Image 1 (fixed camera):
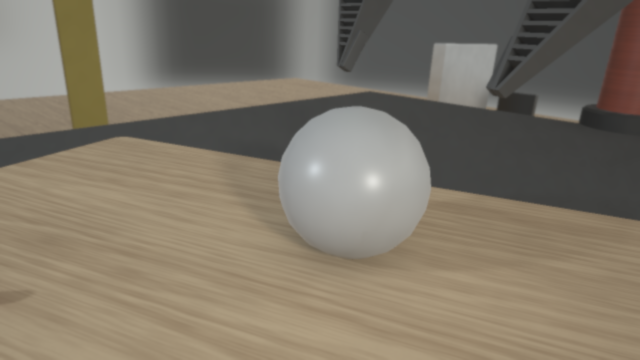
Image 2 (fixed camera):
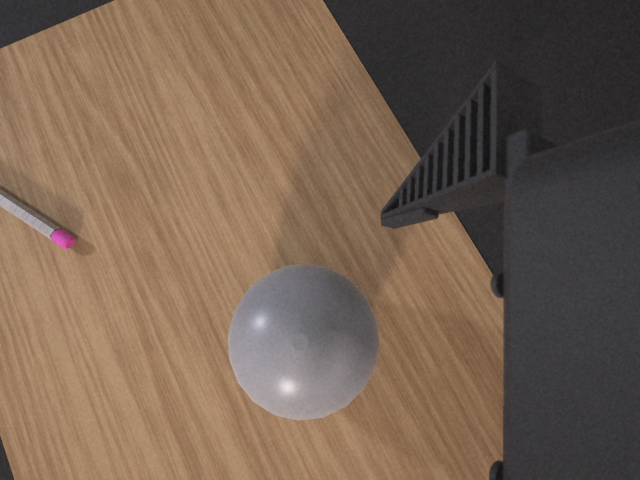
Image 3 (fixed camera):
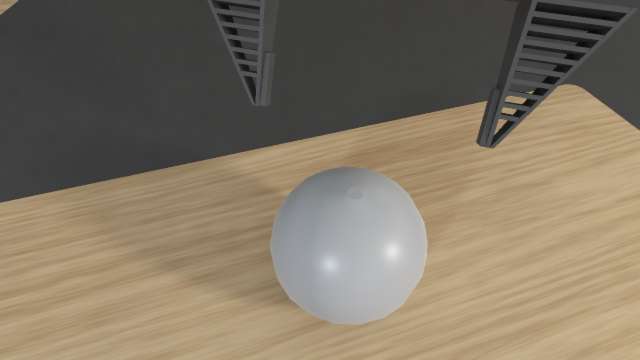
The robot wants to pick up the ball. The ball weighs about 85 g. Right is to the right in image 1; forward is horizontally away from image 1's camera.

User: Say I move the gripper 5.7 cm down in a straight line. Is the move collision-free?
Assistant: Yes.
